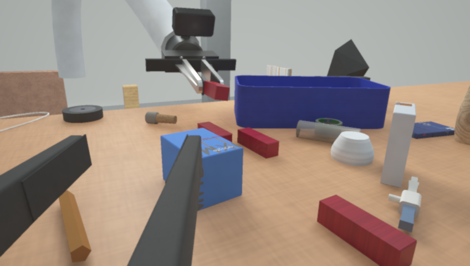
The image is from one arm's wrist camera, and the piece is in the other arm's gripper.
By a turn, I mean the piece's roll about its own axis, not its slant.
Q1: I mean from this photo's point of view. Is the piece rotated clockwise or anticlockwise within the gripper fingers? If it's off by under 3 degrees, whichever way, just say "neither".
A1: Clockwise
